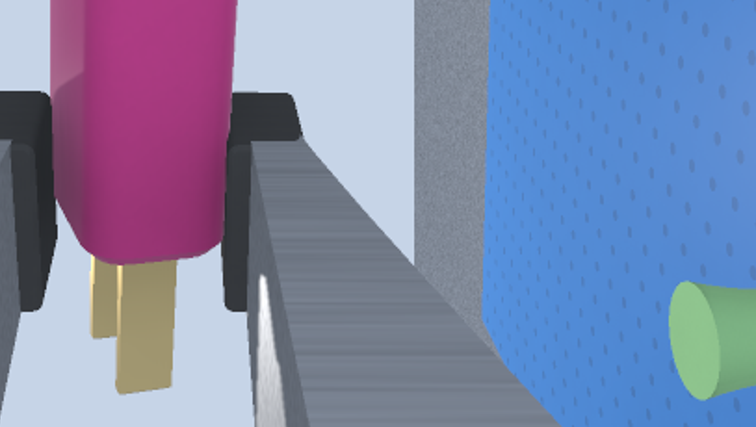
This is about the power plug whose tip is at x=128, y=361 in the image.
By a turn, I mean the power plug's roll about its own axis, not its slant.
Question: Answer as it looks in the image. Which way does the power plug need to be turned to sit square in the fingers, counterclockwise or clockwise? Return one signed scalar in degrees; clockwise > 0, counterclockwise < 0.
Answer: 18
